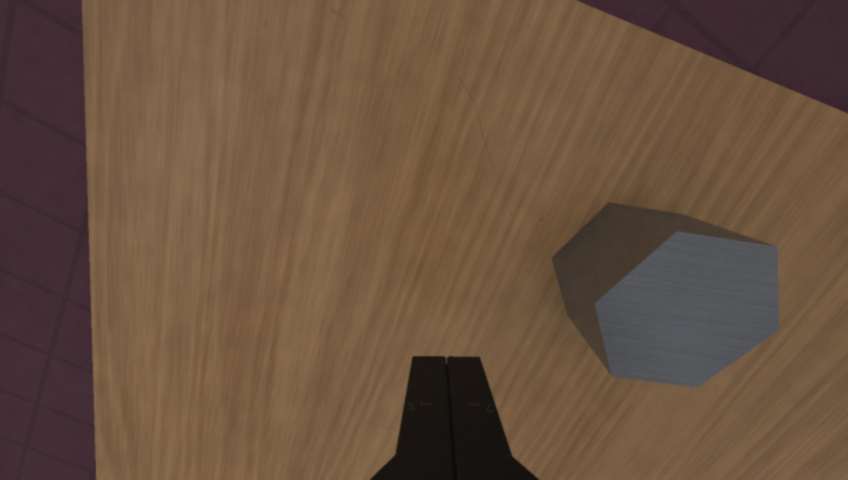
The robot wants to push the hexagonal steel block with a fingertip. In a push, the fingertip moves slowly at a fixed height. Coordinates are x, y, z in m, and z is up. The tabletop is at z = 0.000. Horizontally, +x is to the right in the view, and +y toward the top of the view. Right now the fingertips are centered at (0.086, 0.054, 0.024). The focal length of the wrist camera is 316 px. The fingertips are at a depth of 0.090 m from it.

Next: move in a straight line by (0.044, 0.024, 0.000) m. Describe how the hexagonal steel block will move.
It slides, and turns clockwise by about 20° (seen from above).

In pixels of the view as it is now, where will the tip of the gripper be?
(620, 303)

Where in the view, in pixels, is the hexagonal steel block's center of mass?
(649, 288)

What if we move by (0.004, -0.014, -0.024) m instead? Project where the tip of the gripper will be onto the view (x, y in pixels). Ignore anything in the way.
(453, 357)

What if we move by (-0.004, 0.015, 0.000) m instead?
(432, 331)
